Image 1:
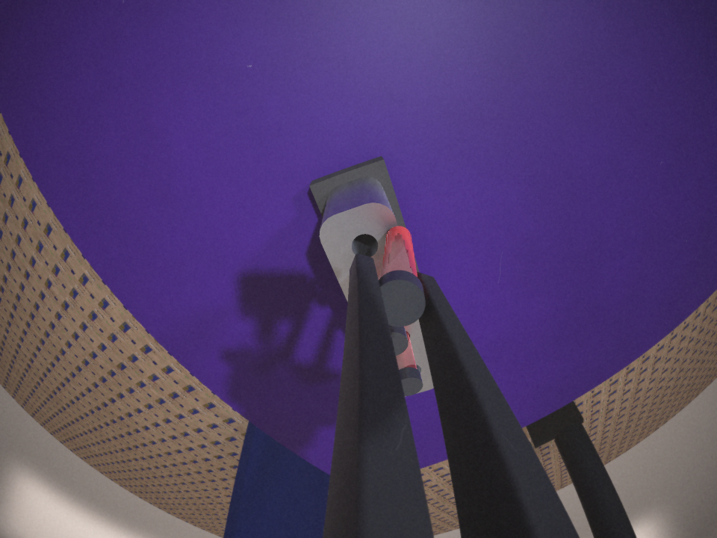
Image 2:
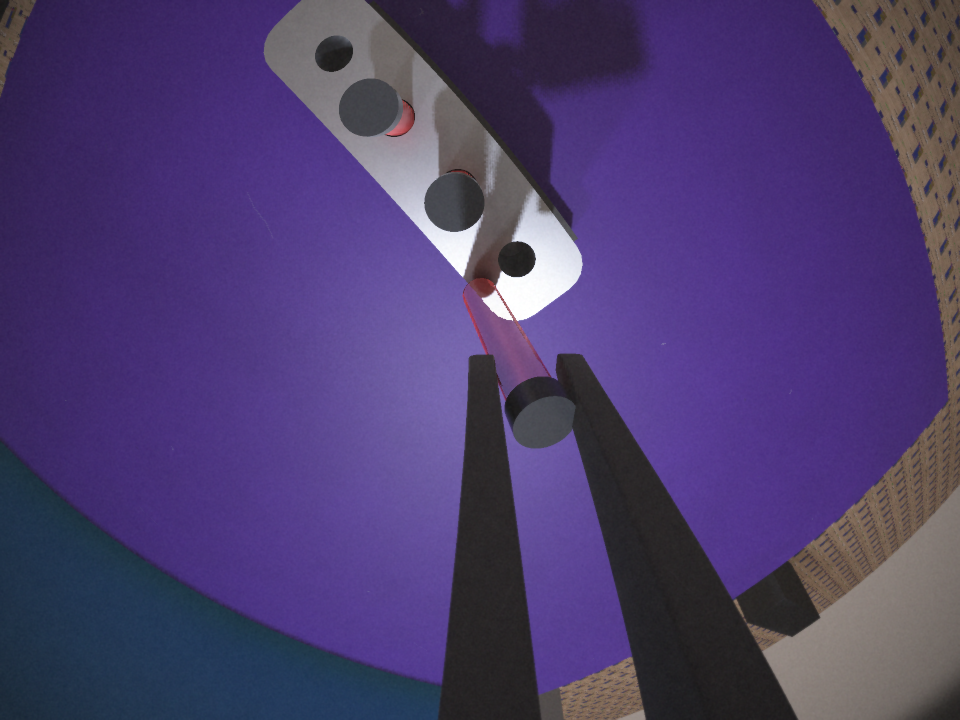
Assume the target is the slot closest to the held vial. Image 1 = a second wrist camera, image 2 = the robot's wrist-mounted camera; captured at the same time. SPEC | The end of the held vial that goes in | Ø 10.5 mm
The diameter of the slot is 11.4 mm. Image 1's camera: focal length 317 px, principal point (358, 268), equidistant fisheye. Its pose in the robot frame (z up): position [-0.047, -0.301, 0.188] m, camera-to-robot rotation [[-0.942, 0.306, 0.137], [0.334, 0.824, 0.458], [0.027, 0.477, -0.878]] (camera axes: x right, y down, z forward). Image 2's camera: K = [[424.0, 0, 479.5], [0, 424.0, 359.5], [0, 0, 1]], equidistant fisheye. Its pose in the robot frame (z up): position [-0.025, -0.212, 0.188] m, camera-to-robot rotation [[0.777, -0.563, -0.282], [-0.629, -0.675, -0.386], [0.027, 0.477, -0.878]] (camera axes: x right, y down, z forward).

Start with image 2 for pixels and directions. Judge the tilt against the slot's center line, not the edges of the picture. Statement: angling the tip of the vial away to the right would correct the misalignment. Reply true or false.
true
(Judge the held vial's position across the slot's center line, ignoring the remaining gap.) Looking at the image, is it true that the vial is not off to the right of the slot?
Yes
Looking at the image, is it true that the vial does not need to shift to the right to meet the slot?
No
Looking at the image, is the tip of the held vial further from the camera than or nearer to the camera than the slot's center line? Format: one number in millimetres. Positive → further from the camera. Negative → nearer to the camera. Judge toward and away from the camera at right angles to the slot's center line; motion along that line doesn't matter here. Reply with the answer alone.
6.7
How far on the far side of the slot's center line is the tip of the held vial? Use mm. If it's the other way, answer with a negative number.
6.7
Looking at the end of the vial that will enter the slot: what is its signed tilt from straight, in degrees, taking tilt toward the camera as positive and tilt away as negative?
6.5°
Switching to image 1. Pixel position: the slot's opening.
(364, 246)
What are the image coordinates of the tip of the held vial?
(398, 237)
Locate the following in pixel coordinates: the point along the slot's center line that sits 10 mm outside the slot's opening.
(365, 256)
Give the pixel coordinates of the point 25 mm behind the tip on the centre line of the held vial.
(398, 257)
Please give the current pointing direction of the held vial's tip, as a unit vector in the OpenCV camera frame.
[0.12, -0.36, 0.93]
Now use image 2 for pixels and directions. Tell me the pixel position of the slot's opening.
(517, 259)
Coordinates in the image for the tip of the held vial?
(479, 293)
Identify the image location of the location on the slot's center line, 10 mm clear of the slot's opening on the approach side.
(520, 268)
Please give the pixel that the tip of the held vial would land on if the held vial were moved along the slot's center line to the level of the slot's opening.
(479, 289)
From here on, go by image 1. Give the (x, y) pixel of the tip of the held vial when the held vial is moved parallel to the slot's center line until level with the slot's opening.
(397, 234)
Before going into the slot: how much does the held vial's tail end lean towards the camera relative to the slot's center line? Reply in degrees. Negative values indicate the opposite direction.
9.2
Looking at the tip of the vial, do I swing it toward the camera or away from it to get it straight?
Toward
